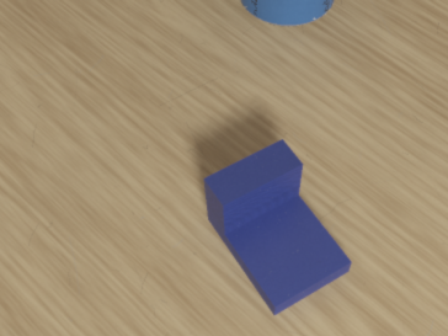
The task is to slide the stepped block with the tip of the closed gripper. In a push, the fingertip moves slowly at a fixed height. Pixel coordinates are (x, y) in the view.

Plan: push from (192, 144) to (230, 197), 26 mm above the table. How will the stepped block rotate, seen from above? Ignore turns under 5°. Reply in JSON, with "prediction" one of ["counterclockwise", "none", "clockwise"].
{"prediction": "counterclockwise"}
